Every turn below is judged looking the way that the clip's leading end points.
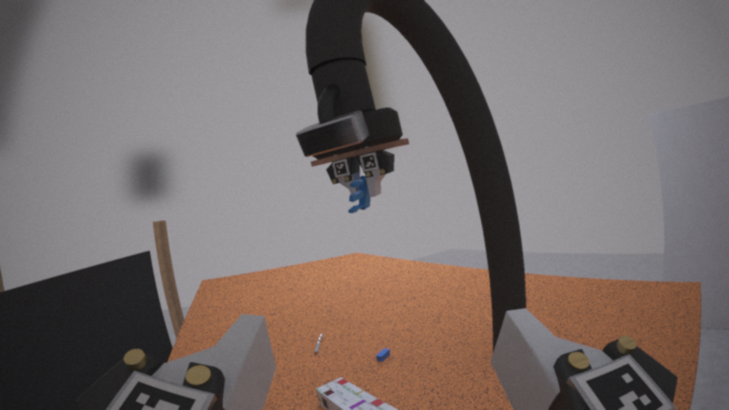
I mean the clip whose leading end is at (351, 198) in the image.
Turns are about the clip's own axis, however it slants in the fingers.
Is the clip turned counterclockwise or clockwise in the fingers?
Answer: counterclockwise
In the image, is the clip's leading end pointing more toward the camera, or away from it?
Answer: toward
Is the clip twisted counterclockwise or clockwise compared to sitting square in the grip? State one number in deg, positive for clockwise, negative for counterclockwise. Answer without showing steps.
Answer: -18
